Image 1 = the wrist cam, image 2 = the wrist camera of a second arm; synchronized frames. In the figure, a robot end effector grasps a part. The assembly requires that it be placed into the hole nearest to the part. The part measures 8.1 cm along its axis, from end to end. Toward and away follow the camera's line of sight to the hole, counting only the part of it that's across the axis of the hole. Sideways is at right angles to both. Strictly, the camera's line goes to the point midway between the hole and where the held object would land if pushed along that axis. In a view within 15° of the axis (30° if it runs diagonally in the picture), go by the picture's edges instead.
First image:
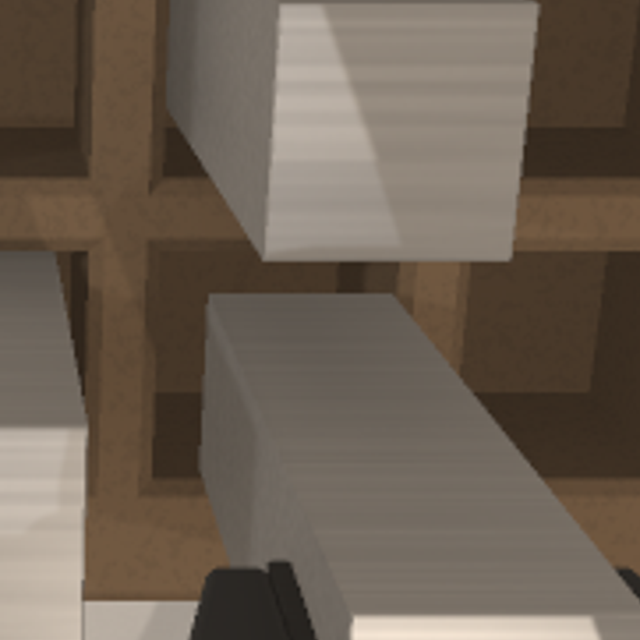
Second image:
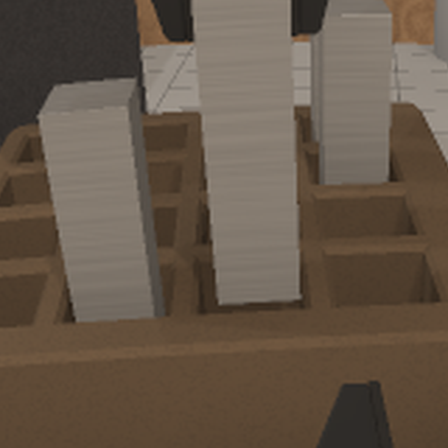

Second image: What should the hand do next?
It's lined up and straight, so slide it straight in.
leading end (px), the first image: (294, 382)
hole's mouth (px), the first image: (275, 371)
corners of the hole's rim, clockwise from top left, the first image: (161, 253), (403, 253), (383, 483), (152, 483)
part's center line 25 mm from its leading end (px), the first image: (335, 461)
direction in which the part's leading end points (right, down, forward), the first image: [0.01, -0.39, 0.92]
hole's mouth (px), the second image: (249, 279)
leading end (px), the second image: (258, 280)
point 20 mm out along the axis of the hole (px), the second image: (245, 203)
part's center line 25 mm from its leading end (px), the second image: (252, 184)
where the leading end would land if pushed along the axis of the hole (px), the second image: (258, 281)
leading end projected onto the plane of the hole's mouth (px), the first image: (293, 381)

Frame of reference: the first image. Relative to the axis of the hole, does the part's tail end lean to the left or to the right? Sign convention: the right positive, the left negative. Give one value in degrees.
0
